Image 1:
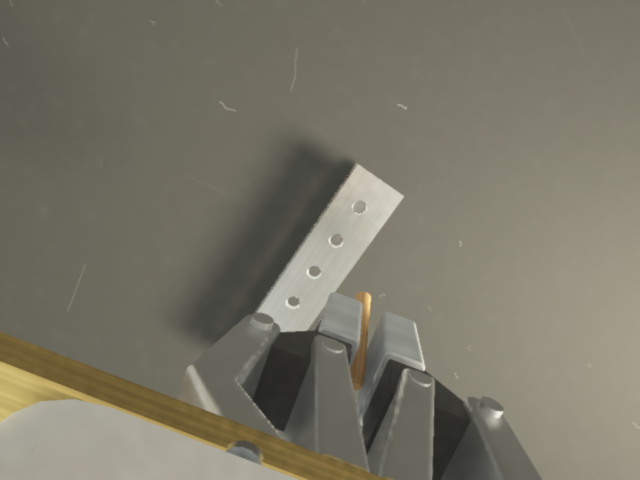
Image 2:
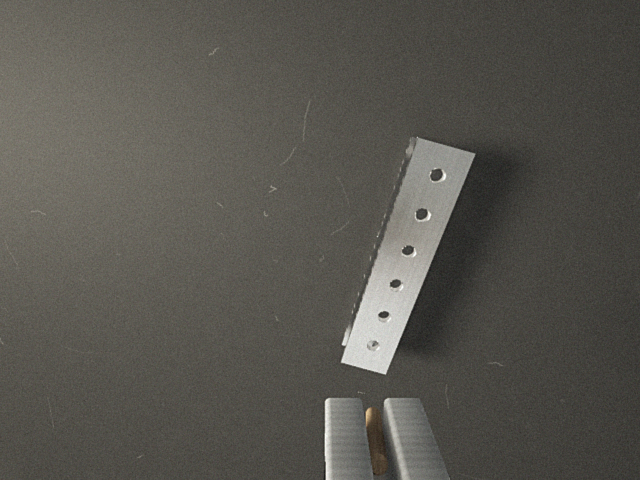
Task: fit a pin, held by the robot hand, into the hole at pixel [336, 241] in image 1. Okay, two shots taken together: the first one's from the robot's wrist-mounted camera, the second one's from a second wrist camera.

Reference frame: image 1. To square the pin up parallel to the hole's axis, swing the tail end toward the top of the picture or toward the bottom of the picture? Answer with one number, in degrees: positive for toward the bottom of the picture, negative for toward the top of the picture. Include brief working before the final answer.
Tip at [363, 295]
30 mm back along its center line: [355, 379]
If it were straight, that would be at [370, 336]
The difference has a component of 49.1 px toward the bottom of the picture
At about 3.66 px/mm, that's 49.1 / 3.66 = 13.4 mm
Its tail end leans asin(13.4 / 30) = 27° that way, so its tip points toward the top of the picture
Final answer: -27

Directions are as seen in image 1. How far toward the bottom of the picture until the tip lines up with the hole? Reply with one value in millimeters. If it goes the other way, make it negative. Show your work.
Tip at [363, 295], hole at [336, 241]
Gap along the axis ≈ 60.7 mm
Pushed straight in, it lands at [354, 250]
Its miss has a component of 8.8 px toward the bottom of the picture
Scale that way ≈ 2.19 px/mm
Offset = 8.8 / 2.19 = 4.0 mm
Final answer: -4.0

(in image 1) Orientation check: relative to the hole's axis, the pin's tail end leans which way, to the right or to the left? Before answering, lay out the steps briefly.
Tip at [363, 295]
30 mm back along its center line: [355, 379]
If it were straight, that would be at [370, 336]
The difference has a component of 13.2 px to the left
At about 4.02 px/mm, that's 13.2 / 4.02 = 3.3 mm
Its tail end leans asin(3.3 / 30) = 6° that way, so its tip points to the right
Final answer: Left
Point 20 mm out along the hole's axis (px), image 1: [336, 251]
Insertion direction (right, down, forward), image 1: [0.03, -0.24, 0.97]
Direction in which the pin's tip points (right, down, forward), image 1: [0.14, -0.65, 0.75]
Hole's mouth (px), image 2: [384, 316]
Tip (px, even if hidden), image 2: [373, 414]
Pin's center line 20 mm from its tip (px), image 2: [375, 441]
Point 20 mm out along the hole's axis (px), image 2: [388, 341]
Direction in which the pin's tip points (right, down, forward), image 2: [0.12, 0.14, 0.98]
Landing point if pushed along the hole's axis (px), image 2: [365, 314]
